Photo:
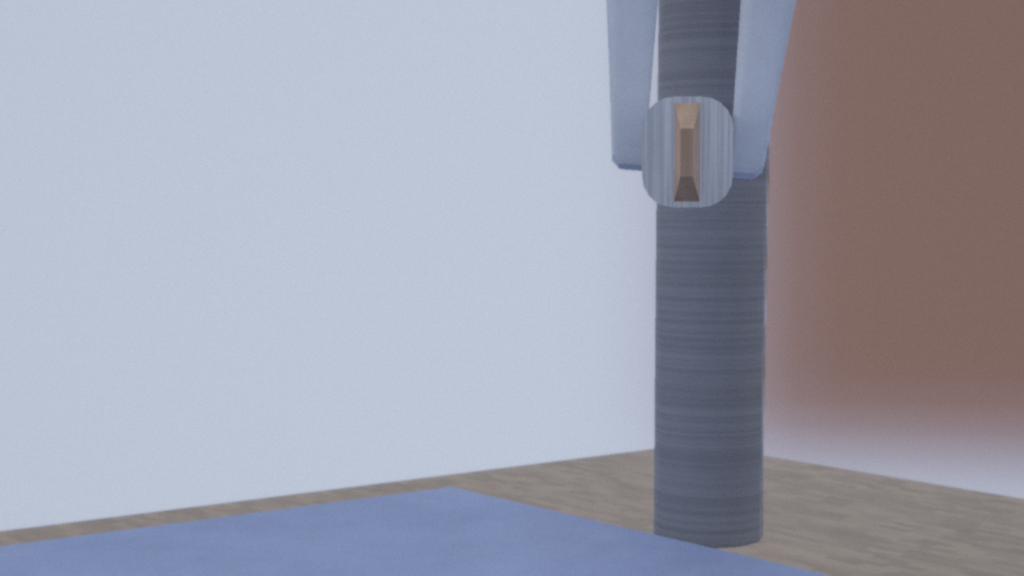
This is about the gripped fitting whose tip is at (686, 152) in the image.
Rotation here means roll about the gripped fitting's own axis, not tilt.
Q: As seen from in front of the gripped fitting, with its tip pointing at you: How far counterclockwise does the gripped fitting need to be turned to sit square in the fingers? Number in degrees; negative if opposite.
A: -4
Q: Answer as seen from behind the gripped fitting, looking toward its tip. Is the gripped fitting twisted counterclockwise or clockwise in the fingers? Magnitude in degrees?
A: Clockwise, 4°
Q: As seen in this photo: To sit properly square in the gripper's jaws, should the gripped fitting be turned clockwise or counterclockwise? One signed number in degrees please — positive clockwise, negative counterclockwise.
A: 4
